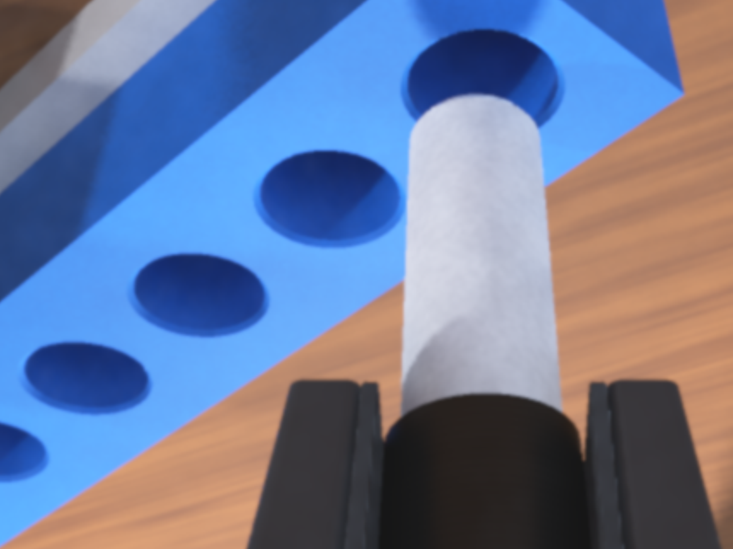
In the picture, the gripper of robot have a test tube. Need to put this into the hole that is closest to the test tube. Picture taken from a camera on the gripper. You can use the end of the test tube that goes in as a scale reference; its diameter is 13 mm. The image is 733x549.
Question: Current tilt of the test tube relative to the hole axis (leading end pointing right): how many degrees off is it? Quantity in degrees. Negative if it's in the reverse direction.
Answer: 0
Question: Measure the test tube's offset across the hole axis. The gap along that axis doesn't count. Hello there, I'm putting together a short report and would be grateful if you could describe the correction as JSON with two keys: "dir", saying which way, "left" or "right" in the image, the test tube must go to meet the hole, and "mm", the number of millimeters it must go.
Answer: {"dir": "right", "mm": 1}
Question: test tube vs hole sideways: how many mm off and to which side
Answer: 1 mm, left
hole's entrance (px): [482, 89]
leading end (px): [474, 135]
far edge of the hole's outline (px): [484, 140]
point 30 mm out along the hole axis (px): [491, 345]
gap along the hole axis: 6 mm
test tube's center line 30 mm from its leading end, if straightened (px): [482, 415]
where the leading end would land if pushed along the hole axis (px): [473, 92]
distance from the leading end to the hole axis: 1 mm
